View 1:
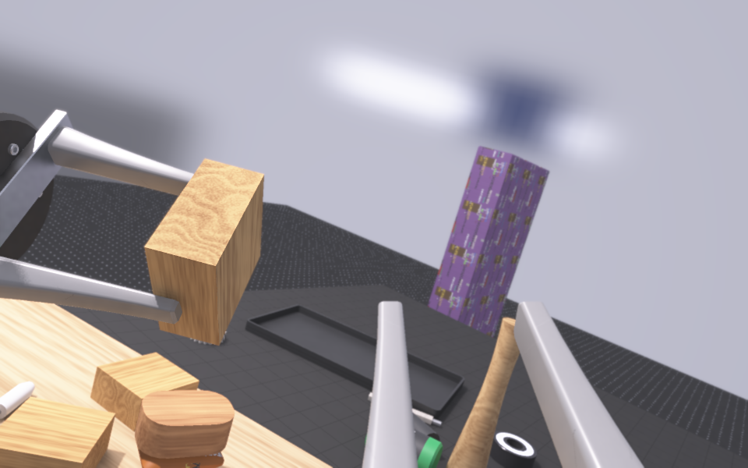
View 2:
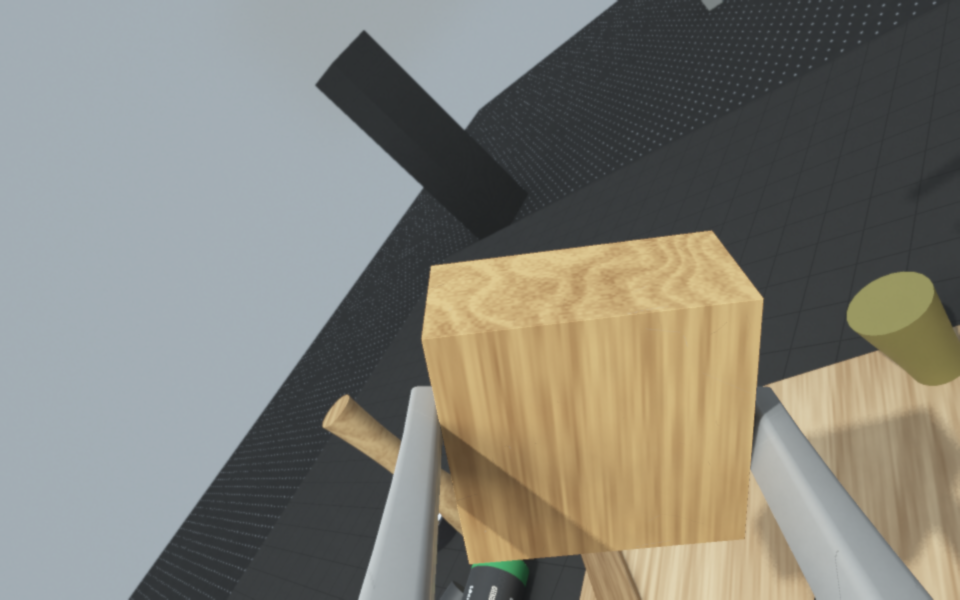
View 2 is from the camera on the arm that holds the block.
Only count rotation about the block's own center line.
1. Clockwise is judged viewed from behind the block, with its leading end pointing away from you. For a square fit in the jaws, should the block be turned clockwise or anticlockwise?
Clockwise
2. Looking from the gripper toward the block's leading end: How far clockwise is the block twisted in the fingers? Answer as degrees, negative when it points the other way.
-8
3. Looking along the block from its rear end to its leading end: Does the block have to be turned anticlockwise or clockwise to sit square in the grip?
Clockwise
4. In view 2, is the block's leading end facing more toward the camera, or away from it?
Away
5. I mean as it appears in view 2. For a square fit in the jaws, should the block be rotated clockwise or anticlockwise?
Clockwise
